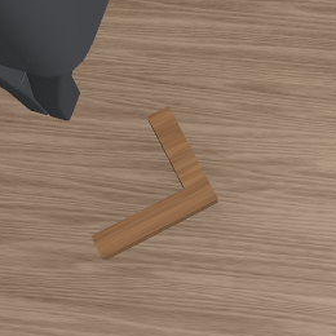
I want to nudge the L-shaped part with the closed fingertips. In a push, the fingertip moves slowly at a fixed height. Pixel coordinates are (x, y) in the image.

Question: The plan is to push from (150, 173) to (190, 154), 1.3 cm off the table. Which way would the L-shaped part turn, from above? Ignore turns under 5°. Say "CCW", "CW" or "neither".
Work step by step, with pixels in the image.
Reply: In the image, it goes mostly right.
The center of mass is at (164, 190).
The push's line passes above the center of mass.
Pushing right, above the center of mass, turns it clockwise.
Answer: CW
